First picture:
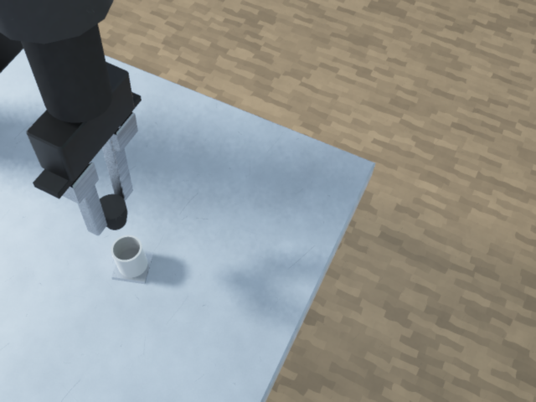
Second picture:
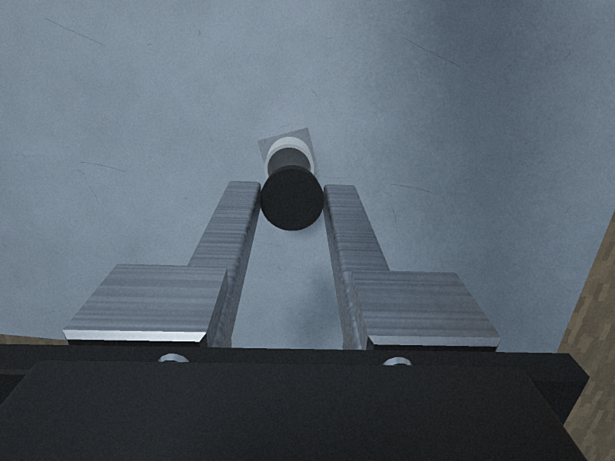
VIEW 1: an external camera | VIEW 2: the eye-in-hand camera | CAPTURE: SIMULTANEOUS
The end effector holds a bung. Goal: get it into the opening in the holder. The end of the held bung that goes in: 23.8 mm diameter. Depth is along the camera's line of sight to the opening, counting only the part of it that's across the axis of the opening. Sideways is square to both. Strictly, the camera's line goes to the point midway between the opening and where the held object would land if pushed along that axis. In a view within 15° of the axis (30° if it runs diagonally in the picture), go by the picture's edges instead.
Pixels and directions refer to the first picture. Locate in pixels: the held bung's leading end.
(116, 221)
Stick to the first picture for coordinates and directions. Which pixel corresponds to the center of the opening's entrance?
(126, 248)
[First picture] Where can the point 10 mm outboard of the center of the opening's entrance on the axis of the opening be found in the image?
(124, 242)
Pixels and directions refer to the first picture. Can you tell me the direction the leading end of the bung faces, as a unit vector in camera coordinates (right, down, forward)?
[-0.02, 0.56, 0.83]
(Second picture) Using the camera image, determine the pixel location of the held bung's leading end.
(292, 186)
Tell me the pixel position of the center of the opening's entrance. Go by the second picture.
(289, 169)
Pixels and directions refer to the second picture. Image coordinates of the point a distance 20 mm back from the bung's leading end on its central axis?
(292, 199)
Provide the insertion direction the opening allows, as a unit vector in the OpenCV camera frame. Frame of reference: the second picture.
[-0.04, -0.37, 0.93]
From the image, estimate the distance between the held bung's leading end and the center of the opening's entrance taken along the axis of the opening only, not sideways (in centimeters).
4.28 cm
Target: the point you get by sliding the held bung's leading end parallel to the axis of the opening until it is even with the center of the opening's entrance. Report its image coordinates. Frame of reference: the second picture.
(292, 167)
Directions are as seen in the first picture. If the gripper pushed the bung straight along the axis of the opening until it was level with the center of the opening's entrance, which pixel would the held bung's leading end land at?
(126, 246)
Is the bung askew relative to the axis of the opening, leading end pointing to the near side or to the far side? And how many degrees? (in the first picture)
0 deg
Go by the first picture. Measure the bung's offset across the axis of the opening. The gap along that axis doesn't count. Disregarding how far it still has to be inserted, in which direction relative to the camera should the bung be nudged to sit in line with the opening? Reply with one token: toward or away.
toward
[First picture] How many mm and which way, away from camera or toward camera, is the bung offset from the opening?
2.3 mm away from the camera.
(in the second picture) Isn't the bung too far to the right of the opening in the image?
Yes
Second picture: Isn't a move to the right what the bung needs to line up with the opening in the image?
No
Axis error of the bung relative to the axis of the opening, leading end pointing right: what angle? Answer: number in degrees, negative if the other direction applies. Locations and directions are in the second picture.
0
